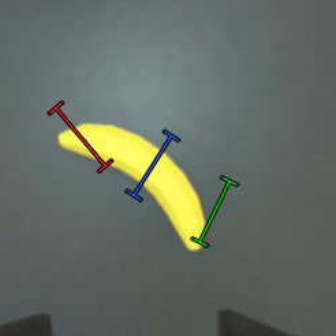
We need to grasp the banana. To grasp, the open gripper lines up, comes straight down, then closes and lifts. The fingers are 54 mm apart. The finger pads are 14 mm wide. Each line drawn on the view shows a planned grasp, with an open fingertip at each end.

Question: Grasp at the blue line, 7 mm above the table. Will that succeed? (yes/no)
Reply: yes
